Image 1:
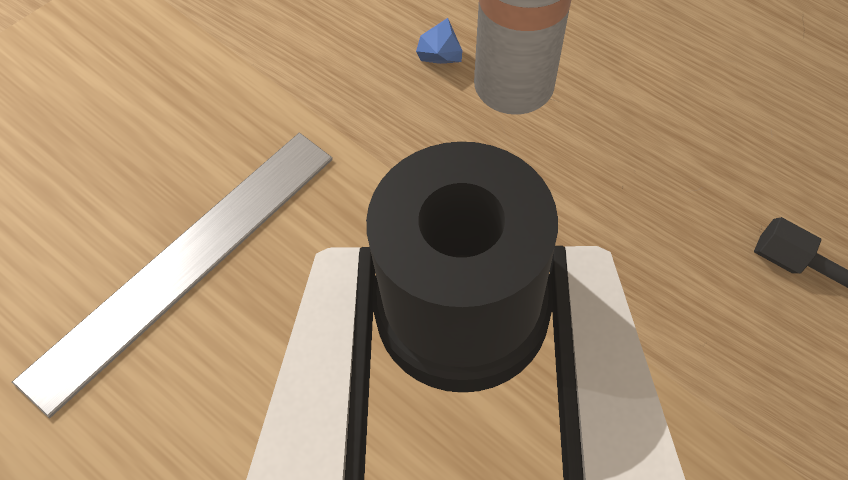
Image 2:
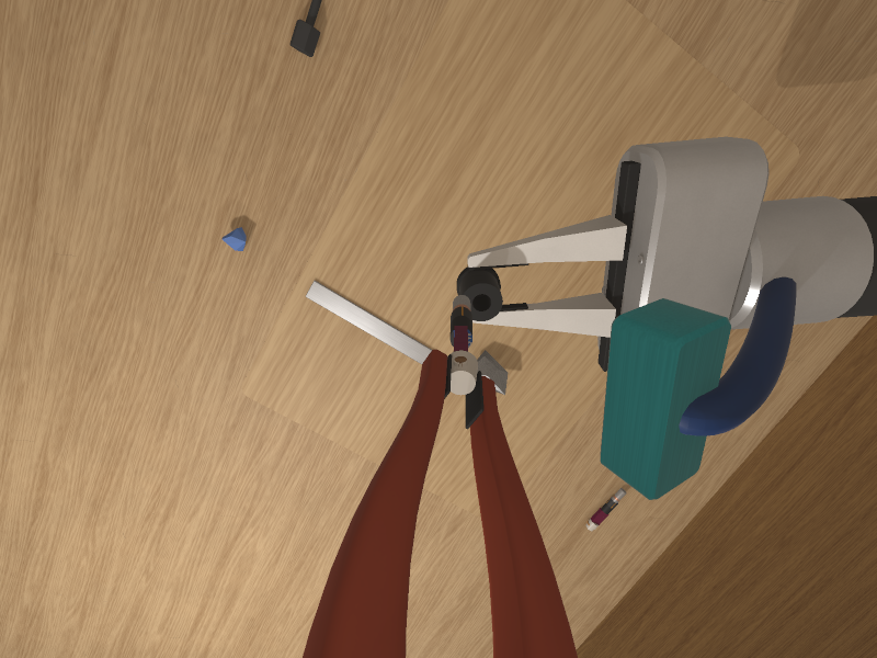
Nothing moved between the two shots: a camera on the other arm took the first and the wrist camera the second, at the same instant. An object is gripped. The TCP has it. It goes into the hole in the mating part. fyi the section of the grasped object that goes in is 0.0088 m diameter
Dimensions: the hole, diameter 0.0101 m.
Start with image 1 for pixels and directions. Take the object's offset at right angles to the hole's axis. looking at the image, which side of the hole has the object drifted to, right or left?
right
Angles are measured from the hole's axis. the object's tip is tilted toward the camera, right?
yes
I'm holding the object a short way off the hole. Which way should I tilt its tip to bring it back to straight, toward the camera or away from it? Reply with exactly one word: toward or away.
away
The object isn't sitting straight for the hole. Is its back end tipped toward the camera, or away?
Away
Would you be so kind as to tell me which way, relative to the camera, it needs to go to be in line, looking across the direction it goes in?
Toward the camera
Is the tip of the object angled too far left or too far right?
Too far left
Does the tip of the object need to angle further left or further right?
Further right
